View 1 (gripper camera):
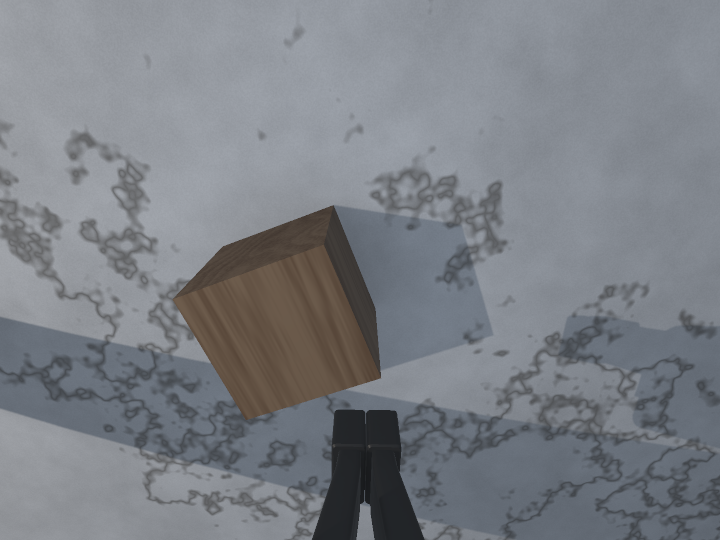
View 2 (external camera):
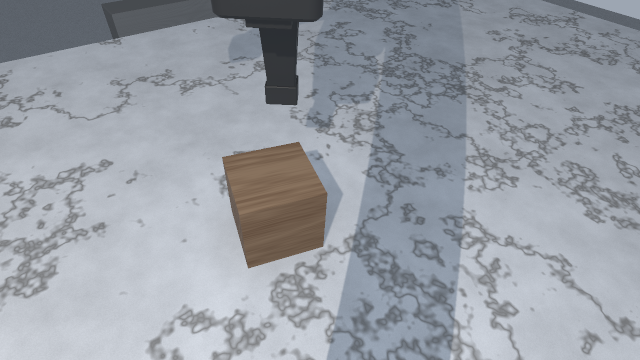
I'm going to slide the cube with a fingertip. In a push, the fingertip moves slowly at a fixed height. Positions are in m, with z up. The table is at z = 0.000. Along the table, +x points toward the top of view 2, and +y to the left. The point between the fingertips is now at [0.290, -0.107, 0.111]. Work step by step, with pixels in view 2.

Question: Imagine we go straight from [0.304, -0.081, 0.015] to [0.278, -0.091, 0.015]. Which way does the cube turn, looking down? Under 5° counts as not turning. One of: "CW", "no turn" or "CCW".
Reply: Center of mass: [274, 203]
Path: [258, 178] to [265, 198]
Looking along the push, its line passes 0.002 m right of the center of mass.
That leaves almost no lever to turn it.
Answer: no turn
